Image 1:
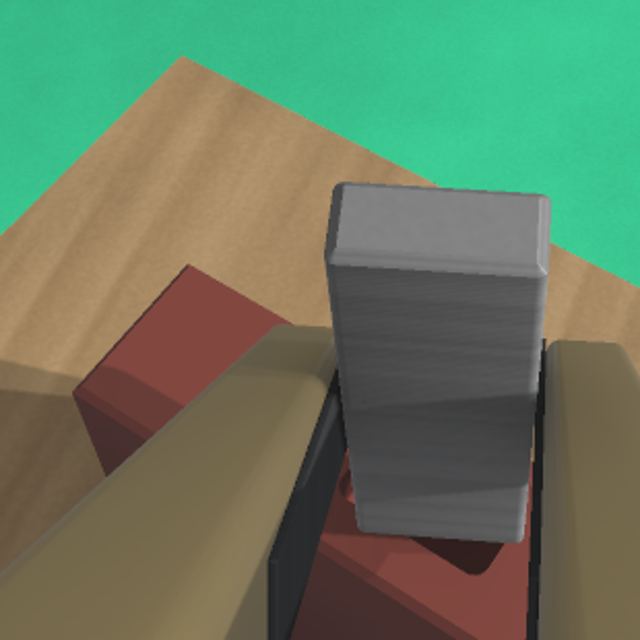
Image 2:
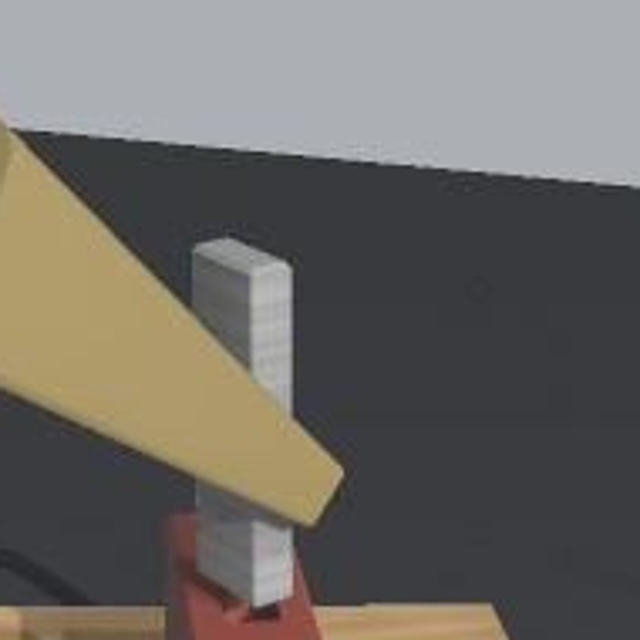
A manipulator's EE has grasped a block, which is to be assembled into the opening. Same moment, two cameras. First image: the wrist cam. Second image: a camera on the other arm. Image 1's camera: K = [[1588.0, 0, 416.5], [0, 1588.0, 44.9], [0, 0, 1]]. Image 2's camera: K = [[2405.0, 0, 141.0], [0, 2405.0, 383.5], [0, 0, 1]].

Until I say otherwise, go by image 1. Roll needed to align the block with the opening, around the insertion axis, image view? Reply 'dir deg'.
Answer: cw 29.0
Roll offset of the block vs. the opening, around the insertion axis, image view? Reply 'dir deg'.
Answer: ccw 29.0
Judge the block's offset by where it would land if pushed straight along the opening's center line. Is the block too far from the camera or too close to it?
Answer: Too close to the camera, by 2.0 mm.
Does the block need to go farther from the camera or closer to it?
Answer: Farther from the camera, by 2.0 mm.
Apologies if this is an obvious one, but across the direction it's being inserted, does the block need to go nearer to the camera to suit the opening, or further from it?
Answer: further
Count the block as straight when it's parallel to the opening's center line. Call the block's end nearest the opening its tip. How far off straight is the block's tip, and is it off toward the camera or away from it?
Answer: 4.1°, away from the camera
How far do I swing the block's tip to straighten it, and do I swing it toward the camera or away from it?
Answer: 4.1°, toward the camera
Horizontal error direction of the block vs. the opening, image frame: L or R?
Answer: R
